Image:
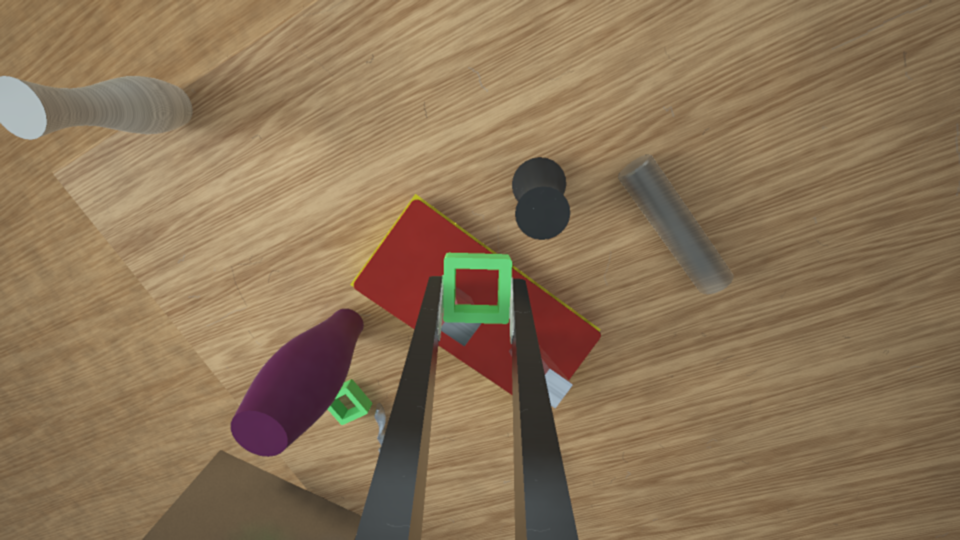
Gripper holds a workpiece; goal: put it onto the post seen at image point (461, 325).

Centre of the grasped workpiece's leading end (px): (477, 284)
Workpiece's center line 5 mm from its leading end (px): (477, 287)
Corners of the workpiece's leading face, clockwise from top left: (446, 252), (509, 254), (507, 315), (445, 313)
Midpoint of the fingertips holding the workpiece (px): (477, 282)
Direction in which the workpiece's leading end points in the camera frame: [-0.01, -0.22, 0.98]
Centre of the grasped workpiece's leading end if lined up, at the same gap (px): (462, 332)
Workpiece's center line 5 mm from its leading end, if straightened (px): (478, 286)
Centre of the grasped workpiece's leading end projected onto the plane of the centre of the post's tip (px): (474, 280)
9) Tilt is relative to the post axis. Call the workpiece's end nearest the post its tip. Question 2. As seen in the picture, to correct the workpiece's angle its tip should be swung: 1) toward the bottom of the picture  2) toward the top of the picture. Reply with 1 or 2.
1
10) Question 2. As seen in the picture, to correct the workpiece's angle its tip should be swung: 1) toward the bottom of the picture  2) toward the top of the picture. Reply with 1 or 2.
1
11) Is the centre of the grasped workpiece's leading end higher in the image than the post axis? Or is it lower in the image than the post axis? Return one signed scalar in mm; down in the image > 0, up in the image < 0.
-19
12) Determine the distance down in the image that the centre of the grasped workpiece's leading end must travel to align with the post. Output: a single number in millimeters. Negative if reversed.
19
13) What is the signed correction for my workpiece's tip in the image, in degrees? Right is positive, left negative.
-5°
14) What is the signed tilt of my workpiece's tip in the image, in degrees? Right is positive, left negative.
5°
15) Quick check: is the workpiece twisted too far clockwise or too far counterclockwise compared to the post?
counterclockwise
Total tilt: 8°
